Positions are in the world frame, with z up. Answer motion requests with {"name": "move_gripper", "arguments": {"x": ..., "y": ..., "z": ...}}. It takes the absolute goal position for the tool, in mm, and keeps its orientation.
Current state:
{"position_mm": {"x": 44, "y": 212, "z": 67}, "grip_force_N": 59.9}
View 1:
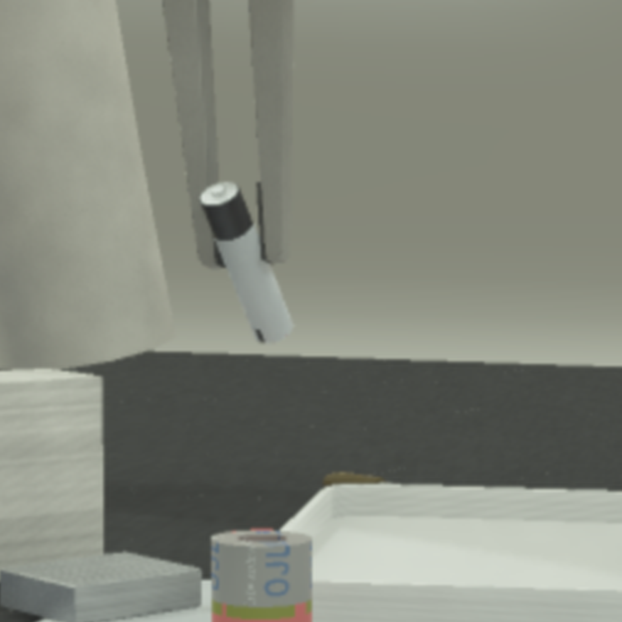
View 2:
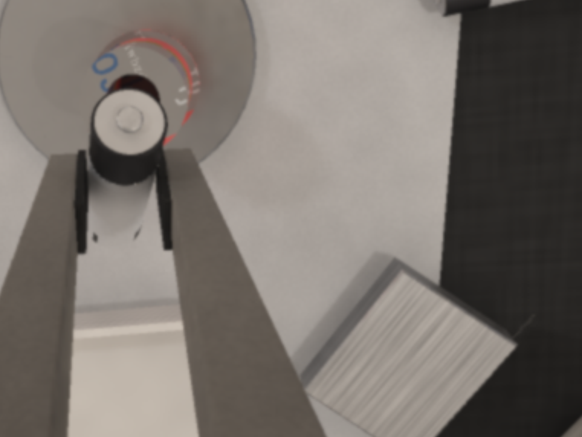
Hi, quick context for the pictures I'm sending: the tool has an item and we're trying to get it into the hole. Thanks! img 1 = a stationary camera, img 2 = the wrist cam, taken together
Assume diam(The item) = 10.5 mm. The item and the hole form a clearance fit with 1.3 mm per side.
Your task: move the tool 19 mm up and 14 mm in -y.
{"name": "move_gripper", "arguments": {"x": 44, "y": 198, "z": 86}}
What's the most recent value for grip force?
59.9 N
